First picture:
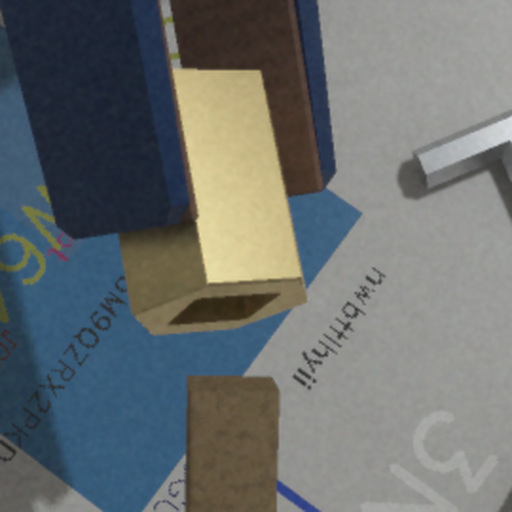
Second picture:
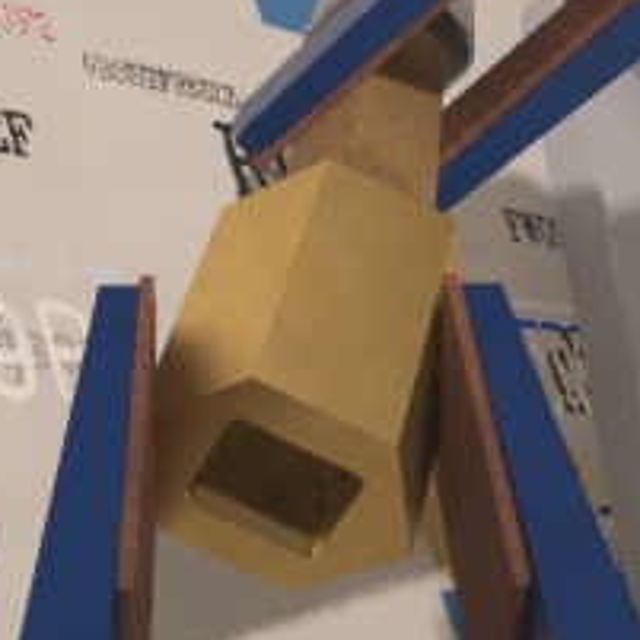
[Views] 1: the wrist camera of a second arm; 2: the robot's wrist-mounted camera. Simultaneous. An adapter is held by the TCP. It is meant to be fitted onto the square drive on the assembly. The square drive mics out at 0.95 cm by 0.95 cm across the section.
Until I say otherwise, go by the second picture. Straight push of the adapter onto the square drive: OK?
Not yet. Swing the adapter's tail end 4° to the right and 23° nearer to the camera, pivoting on its leading end. Turn it 20° clockwise, as seen from its tail end. Shift the adapter 2 mm nearer to the camera. Then guide it straight on.
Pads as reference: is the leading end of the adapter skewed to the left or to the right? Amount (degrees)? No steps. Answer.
15° right
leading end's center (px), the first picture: (222, 309)
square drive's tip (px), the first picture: (231, 383)
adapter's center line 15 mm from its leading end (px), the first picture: (198, 178)
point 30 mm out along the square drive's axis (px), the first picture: (238, 95)
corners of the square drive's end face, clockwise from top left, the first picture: (186, 375), (271, 376), (280, 392), (188, 391)
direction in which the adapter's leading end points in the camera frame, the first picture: [0.17, 0.97, -0.18]
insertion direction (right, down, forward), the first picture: [-0.01, 0.98, 0.19]
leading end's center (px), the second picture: (345, 264)
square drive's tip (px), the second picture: (353, 213)
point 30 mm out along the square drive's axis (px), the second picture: (325, 352)
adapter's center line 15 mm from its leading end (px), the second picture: (300, 403)
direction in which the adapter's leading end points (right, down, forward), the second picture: [0.25, -0.59, 0.77]
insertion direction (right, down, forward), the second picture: [0.12, -0.25, 0.96]
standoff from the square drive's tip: 8 mm
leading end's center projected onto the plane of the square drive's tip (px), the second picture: (352, 232)
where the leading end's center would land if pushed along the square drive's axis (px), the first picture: (221, 381)
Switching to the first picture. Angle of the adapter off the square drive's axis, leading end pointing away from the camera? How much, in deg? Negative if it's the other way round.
-21
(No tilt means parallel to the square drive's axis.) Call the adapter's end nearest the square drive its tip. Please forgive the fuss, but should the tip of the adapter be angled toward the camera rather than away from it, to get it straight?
No
